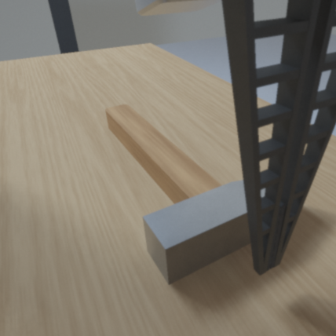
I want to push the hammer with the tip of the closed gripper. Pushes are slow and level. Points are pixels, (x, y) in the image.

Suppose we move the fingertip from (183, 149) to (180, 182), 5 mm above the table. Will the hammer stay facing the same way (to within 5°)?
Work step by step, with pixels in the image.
In the image, it goes mostly down.
The center of mass is at (211, 211). Projected to the push's height, it's at (211, 220).
The push's line passes left of the center of mass.
Pushing down, left of the center of mass, turns it counterclockwise.
Answer: No.
